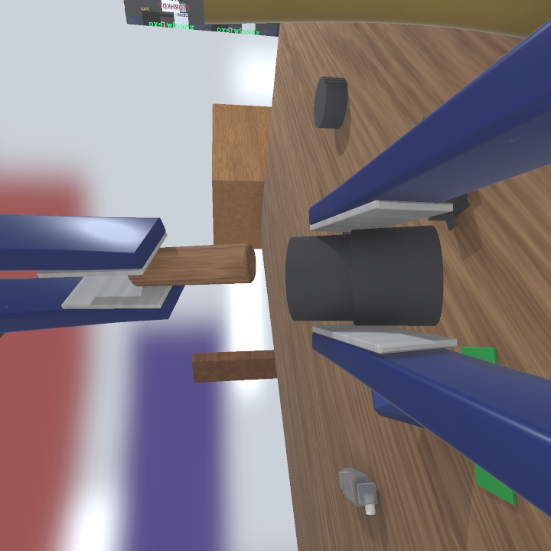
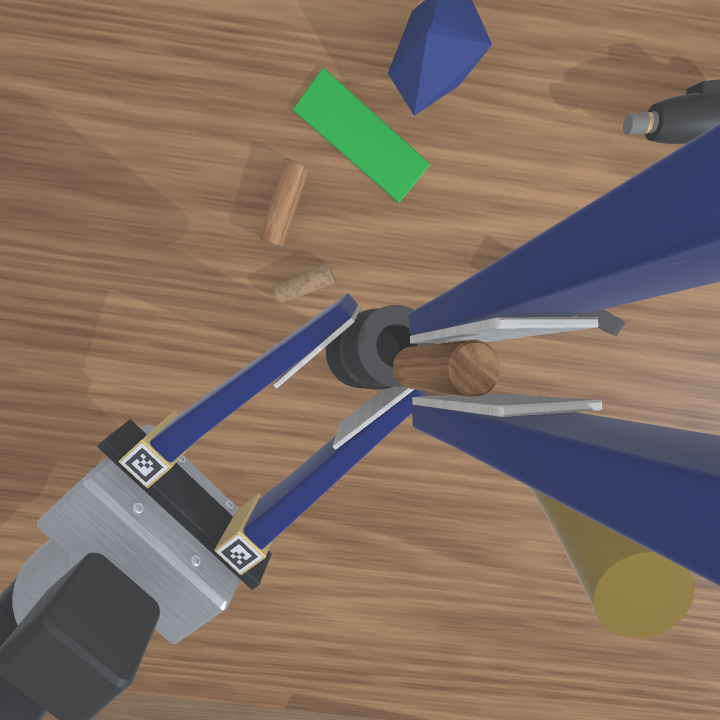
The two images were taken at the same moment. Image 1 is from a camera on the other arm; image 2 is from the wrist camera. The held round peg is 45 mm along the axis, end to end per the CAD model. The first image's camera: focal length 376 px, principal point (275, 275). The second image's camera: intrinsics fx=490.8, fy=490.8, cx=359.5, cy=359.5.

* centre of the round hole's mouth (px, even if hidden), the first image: (294, 278)
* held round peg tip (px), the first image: (251, 263)
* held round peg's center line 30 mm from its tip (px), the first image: (173, 266)
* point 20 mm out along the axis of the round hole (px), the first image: (241, 280)
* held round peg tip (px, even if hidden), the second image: (412, 367)
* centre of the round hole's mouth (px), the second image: (397, 345)
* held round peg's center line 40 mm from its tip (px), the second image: (466, 368)
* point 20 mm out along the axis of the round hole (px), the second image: (418, 341)
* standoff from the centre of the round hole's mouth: 14.1 mm
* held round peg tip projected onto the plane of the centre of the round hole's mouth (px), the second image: (397, 368)
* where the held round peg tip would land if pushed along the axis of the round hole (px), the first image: (290, 261)
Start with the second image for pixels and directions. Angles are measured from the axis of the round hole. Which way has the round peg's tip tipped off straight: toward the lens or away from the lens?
Away from the lens, by 2°.
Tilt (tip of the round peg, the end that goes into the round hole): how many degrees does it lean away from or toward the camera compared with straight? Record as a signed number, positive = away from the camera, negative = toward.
2°
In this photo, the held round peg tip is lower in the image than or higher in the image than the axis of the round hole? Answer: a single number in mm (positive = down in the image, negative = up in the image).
8.2
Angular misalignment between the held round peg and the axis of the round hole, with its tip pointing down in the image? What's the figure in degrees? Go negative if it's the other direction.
-1
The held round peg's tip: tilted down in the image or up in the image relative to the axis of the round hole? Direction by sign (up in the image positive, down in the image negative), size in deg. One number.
1
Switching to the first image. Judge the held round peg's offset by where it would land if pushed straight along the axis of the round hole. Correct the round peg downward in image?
Yes
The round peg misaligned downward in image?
No
